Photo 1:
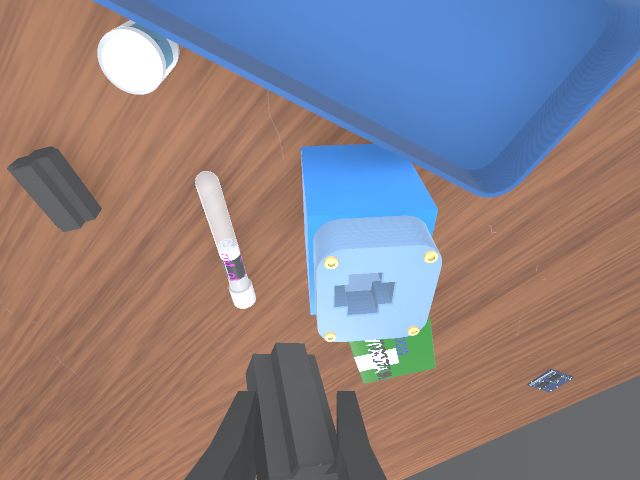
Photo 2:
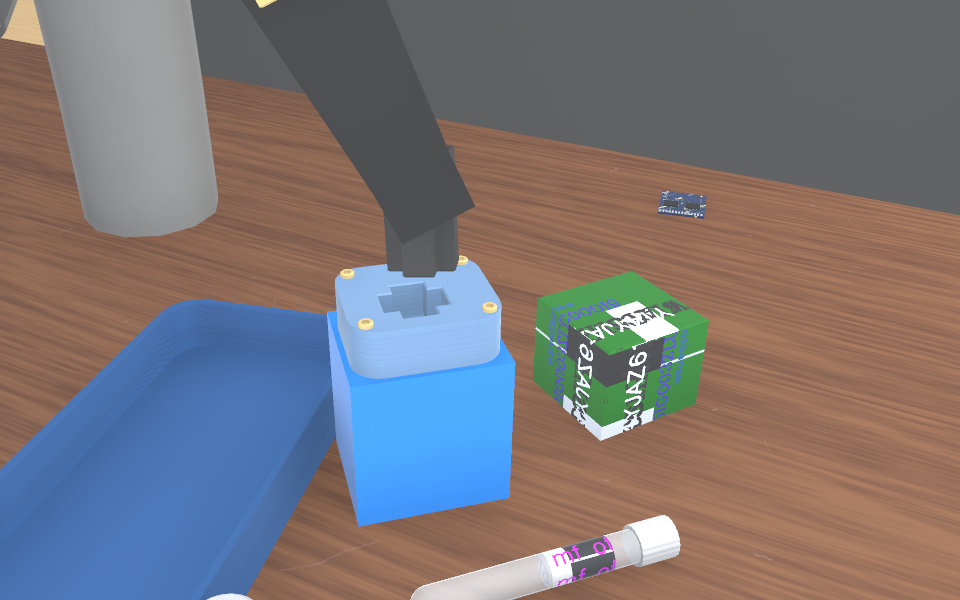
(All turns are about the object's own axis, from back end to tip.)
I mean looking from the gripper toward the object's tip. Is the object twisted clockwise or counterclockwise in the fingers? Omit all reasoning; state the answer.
clockwise

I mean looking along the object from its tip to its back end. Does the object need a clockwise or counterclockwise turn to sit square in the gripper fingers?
clockwise

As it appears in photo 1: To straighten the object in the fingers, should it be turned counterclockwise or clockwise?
counterclockwise
